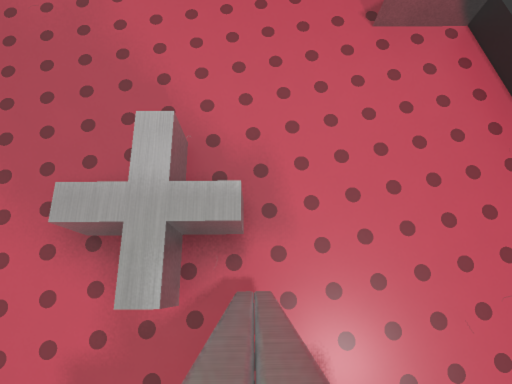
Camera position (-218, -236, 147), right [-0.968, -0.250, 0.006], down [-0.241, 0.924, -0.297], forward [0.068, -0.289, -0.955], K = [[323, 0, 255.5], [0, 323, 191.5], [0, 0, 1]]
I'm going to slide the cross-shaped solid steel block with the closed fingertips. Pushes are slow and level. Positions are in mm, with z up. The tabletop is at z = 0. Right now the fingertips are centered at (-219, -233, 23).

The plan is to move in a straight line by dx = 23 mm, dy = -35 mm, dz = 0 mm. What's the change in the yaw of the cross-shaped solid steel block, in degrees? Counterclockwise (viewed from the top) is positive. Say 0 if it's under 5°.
19

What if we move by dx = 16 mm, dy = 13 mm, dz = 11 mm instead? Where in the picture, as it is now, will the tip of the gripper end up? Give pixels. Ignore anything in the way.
(194, 330)

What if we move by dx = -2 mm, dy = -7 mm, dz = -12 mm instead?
(262, 284)

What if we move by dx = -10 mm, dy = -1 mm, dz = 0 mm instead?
(280, 306)

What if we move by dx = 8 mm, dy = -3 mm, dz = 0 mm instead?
(235, 287)
